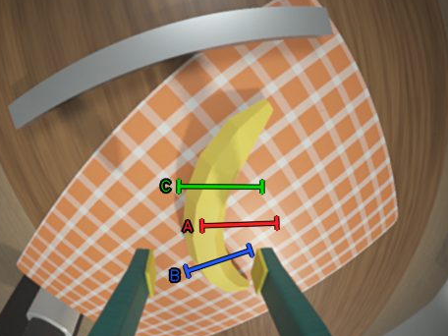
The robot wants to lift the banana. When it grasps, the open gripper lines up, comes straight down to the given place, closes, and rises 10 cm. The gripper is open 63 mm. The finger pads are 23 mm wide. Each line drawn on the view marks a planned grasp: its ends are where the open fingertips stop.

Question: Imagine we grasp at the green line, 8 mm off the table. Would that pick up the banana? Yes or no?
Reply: Yes
